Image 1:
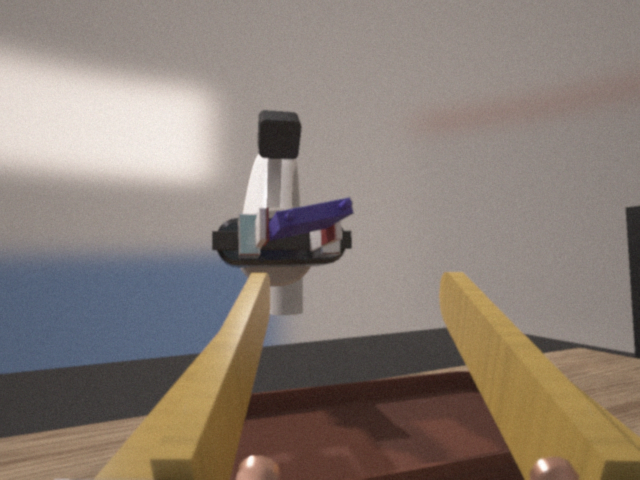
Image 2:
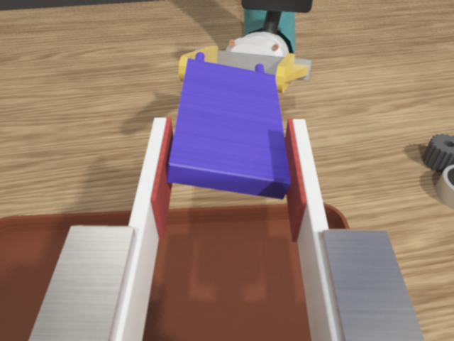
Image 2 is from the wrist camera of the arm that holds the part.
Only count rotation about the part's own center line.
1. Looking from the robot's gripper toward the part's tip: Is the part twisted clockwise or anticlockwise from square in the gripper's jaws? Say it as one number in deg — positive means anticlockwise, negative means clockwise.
-12

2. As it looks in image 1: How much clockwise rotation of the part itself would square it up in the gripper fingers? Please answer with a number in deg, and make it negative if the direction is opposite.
12
